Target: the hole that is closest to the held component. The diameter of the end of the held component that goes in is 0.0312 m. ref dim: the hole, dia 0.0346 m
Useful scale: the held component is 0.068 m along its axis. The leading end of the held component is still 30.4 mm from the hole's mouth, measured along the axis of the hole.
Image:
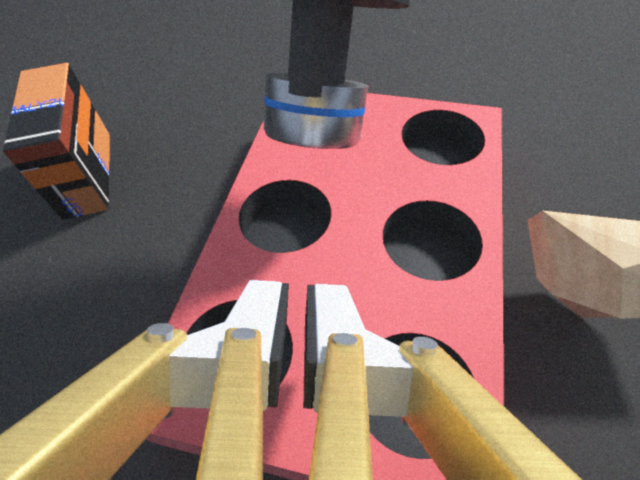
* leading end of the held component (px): [312, 137]
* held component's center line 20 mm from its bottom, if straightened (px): [308, 82]
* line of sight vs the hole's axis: 39°
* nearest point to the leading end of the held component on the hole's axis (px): [274, 153]
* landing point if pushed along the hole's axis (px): [316, 199]
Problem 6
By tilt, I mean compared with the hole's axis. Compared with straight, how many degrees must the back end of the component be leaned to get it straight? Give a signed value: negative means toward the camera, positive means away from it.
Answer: -29°
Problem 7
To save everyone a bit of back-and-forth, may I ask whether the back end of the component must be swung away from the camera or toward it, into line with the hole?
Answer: Toward
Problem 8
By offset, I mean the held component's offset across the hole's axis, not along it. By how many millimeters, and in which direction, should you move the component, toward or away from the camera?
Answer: 5.4 mm toward the camera
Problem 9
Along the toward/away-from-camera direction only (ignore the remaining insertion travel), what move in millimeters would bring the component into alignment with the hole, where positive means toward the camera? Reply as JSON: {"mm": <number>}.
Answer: {"mm": 5.4}
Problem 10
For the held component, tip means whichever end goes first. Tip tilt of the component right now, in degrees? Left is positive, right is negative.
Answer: +11°
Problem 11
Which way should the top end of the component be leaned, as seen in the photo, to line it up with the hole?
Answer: Left
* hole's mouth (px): [285, 214]
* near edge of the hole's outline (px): [288, 252]
